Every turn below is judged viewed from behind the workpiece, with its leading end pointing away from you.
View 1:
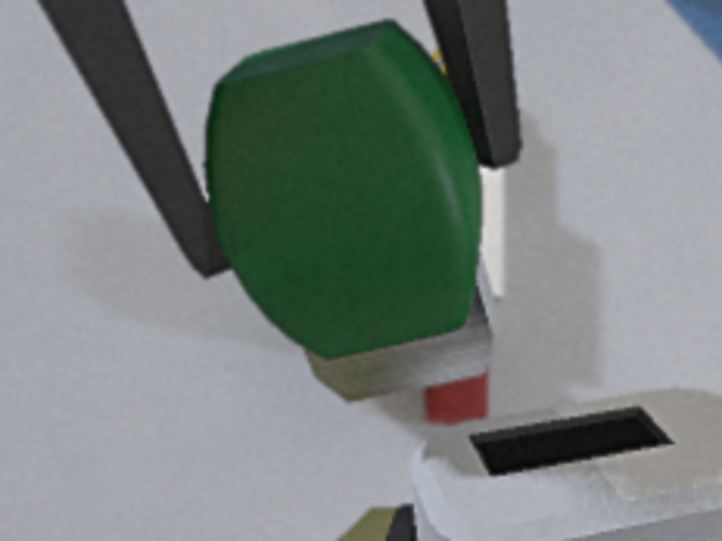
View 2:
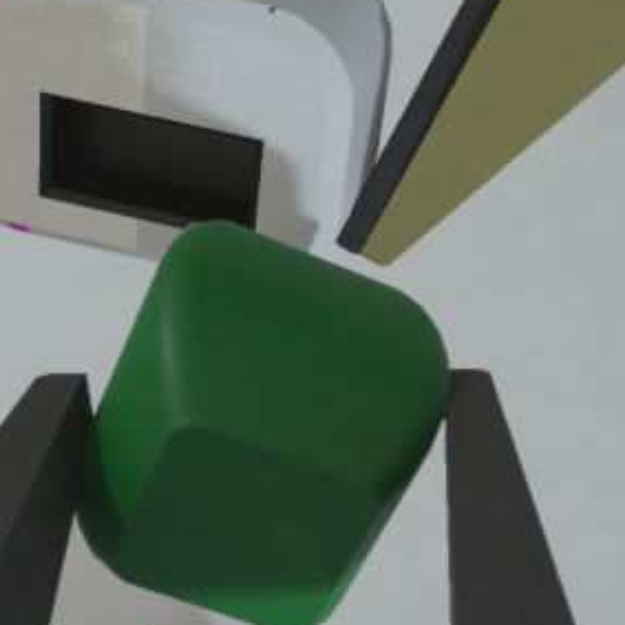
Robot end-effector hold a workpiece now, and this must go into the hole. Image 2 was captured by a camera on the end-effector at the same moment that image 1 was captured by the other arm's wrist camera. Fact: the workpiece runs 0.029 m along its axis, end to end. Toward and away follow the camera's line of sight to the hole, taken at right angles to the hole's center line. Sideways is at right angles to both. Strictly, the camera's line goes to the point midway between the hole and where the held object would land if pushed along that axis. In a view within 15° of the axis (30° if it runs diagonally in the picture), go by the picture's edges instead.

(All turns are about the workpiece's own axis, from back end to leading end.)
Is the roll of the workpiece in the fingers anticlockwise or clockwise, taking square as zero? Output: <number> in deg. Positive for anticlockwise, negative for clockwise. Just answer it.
-26

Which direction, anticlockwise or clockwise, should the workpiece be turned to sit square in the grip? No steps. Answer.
Anticlockwise
